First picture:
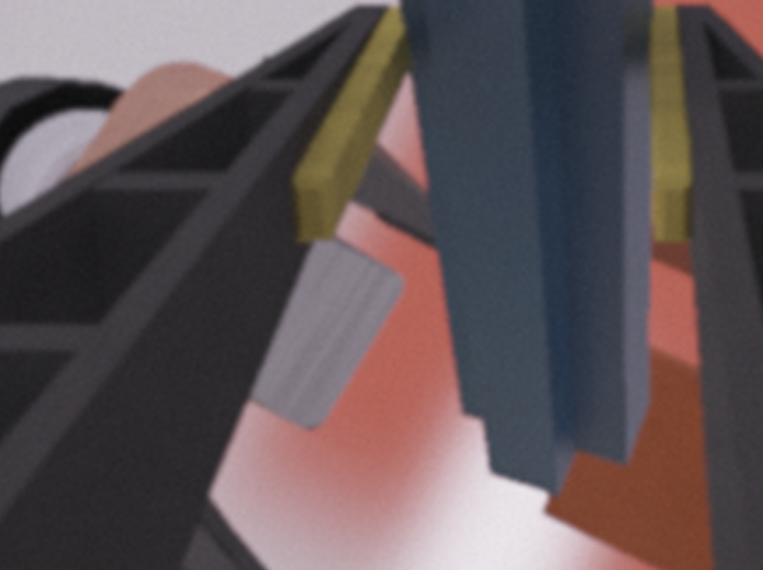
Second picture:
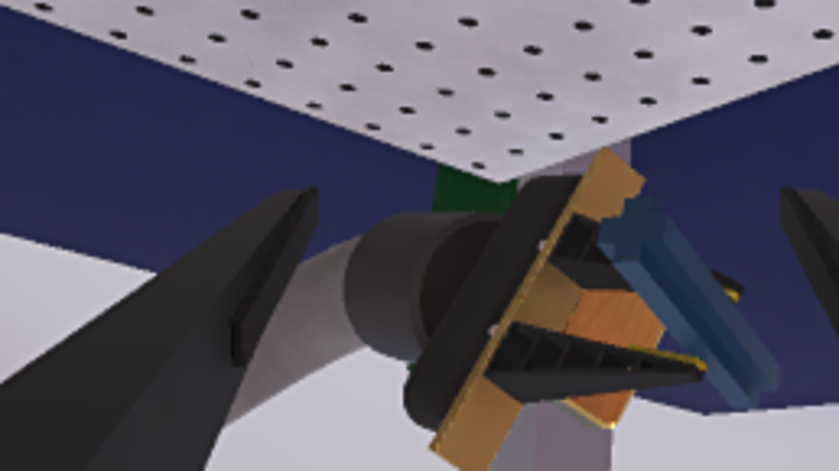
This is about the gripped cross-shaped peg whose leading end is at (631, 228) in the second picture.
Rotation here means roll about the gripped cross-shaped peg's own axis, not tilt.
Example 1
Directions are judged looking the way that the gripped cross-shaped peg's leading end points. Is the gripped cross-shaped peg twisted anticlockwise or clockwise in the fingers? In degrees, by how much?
18° clockwise
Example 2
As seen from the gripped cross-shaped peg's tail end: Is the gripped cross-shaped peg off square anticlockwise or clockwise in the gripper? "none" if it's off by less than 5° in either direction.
clockwise
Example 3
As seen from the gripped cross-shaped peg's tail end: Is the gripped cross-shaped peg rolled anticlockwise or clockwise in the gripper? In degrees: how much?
18° clockwise
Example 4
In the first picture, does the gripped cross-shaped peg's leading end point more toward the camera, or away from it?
away
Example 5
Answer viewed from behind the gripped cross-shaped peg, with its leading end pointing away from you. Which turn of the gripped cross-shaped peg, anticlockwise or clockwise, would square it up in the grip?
anticlockwise
